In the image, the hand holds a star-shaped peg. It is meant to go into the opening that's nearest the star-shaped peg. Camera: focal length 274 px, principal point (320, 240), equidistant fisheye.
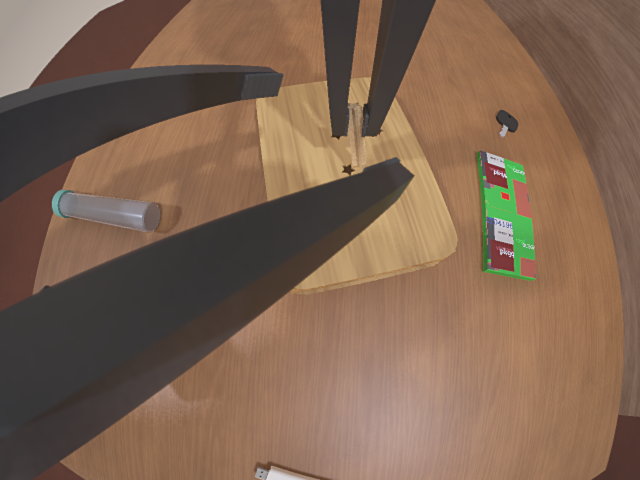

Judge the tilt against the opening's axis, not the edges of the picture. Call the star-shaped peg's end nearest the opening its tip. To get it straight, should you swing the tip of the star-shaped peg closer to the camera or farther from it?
farther
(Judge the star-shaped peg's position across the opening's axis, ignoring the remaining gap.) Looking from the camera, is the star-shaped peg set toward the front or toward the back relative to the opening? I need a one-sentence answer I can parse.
It is set toward the front.
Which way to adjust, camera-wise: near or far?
Far.
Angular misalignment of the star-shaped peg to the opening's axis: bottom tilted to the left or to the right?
Right
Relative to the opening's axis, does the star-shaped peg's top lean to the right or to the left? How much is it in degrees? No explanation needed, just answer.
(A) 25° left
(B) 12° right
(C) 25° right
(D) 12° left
D
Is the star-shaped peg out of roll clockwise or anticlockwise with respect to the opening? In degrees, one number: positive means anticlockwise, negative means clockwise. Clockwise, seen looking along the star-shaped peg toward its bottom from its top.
-12
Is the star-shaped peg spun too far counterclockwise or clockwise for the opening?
Clockwise
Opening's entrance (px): (348, 169)
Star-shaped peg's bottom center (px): (359, 164)
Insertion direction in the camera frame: [0.00, 0.33, 0.94]
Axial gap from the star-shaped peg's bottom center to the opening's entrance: 9.0 mm
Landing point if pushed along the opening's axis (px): (357, 172)
